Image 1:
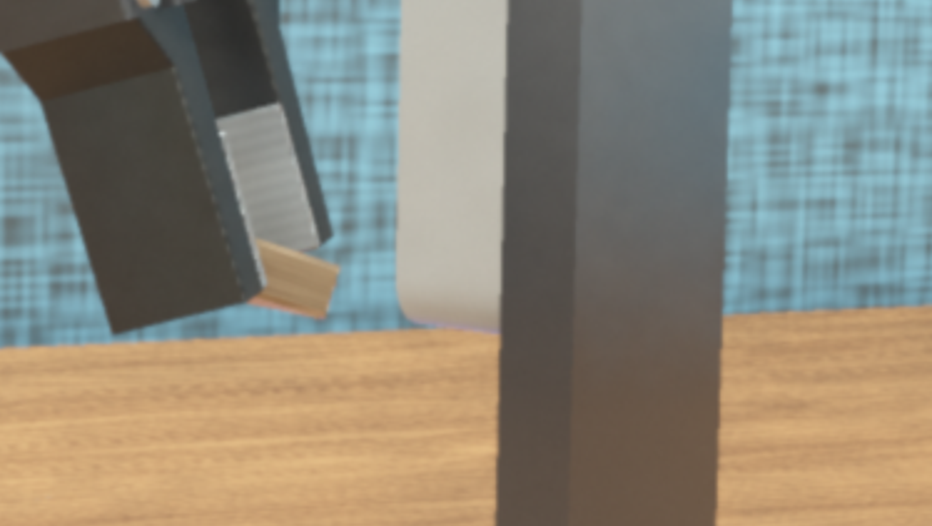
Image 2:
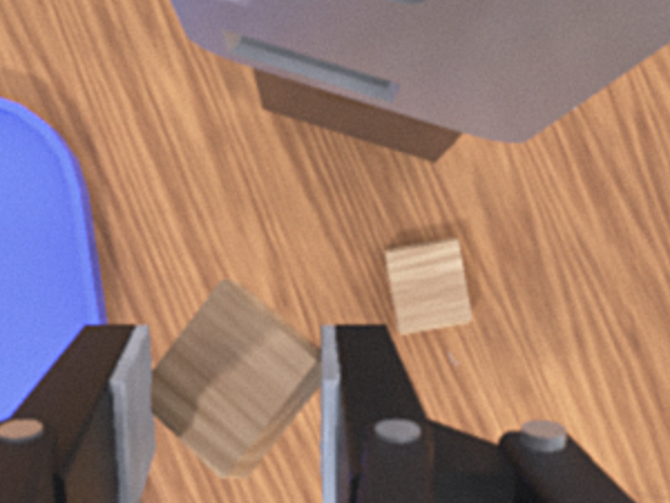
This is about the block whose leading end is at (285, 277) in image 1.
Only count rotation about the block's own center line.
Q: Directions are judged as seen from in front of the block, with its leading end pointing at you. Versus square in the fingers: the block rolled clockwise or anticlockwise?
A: clockwise
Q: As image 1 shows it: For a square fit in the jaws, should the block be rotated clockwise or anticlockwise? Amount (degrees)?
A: 26° anticlockwise
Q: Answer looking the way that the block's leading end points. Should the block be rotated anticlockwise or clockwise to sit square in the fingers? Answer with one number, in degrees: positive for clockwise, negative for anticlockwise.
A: 26
